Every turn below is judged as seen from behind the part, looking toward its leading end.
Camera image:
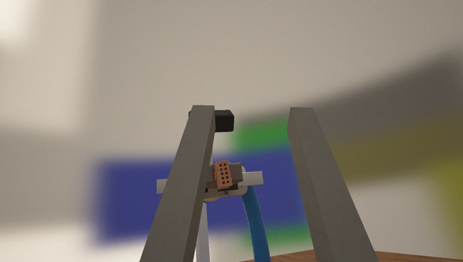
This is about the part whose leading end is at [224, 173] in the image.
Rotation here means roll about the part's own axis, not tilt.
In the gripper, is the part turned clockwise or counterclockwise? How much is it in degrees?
5 degrees clockwise
